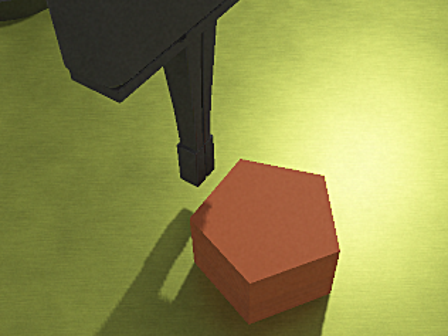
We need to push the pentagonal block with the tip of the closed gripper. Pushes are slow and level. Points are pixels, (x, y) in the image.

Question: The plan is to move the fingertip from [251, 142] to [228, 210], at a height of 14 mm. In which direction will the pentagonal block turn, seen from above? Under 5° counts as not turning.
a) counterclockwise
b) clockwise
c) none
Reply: a
